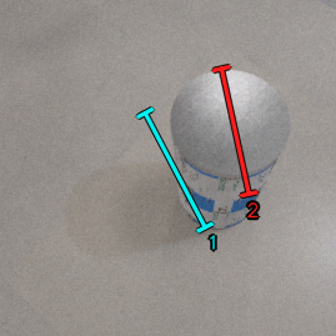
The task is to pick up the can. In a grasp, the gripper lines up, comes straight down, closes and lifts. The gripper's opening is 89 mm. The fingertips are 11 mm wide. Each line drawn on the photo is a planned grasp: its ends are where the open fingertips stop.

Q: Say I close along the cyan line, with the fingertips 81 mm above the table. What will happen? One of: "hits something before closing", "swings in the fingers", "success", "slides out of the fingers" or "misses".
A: slides out of the fingers
